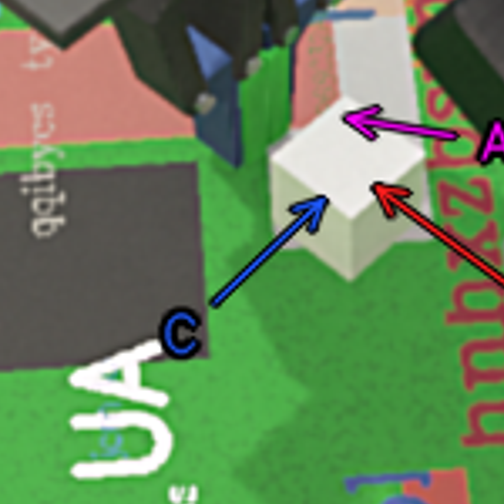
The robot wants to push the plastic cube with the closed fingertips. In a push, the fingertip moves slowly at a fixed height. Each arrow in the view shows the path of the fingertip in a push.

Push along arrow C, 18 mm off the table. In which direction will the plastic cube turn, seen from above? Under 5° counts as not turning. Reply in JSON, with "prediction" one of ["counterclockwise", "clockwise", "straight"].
{"prediction": "straight"}
